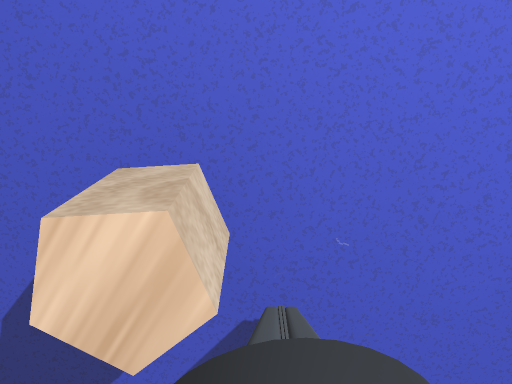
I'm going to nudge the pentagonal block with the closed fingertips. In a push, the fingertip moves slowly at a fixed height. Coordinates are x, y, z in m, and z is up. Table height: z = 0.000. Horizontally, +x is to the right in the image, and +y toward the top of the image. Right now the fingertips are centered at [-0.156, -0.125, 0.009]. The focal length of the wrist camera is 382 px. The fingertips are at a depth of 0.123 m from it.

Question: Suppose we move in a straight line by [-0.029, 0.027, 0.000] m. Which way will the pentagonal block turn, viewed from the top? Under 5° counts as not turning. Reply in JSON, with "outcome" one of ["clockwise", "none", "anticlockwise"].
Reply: {"outcome": "none"}

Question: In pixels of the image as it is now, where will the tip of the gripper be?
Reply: [186, 250]

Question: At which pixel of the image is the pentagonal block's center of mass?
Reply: [146, 247]
